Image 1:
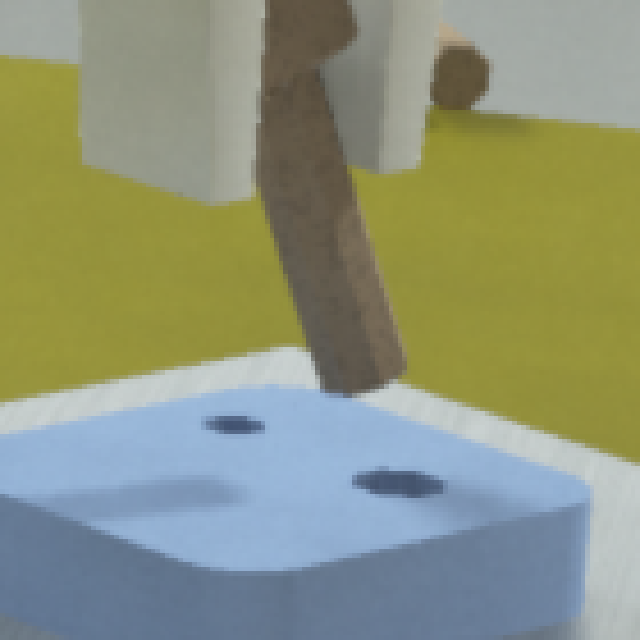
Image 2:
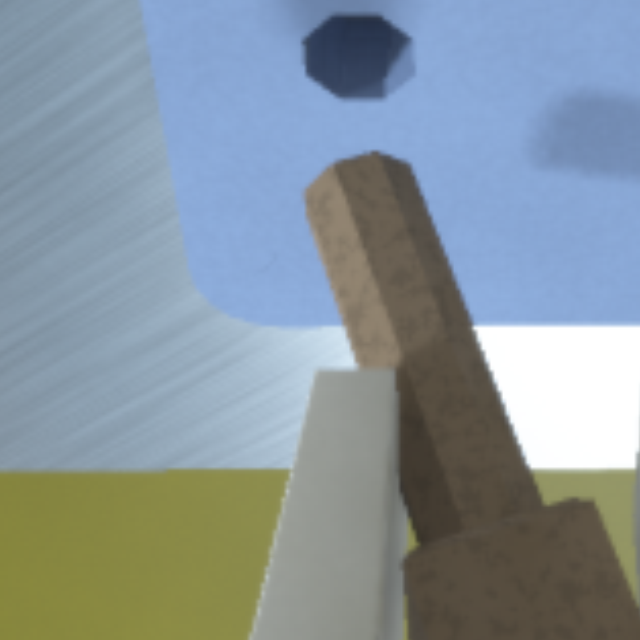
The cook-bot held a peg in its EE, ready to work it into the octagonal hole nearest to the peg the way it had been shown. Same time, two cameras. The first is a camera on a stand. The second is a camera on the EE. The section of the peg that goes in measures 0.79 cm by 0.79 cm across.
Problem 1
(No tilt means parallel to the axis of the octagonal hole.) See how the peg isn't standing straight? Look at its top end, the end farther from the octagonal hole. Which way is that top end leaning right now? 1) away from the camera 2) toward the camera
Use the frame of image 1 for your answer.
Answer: 2

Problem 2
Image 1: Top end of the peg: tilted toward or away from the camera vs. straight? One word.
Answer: toward

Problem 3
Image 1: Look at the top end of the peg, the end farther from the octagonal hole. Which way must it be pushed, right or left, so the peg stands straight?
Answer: Right

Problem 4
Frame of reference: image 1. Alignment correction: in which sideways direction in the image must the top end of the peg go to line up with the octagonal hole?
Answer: Right

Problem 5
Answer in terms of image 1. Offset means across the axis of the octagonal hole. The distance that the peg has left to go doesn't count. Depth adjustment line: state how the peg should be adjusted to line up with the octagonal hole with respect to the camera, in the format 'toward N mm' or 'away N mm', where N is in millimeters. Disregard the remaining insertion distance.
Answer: toward 3.4 mm

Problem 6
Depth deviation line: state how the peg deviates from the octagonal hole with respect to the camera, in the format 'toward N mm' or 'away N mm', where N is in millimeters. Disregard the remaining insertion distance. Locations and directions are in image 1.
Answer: away 3.4 mm

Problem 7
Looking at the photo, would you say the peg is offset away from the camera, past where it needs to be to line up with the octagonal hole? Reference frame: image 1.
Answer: Yes

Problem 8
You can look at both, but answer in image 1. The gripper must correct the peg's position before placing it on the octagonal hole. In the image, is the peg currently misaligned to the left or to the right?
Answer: To the left
